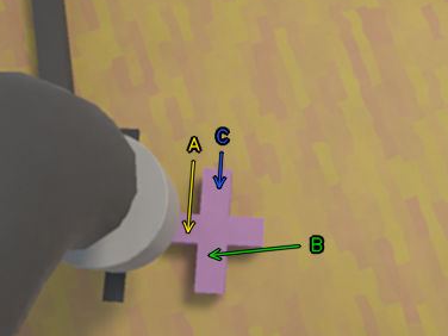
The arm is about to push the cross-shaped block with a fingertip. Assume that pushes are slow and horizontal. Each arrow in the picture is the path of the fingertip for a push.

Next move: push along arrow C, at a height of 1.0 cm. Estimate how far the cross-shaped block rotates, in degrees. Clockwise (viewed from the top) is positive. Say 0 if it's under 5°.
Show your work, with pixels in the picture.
The push goes from (221, 152) to (219, 187).
In the picture, it goes mostly down.
The center of mass is at (214, 231).
The push's line passes through the center of mass.
Pushing down, through the center of mass, slides it with almost no turn.
Answer: 0
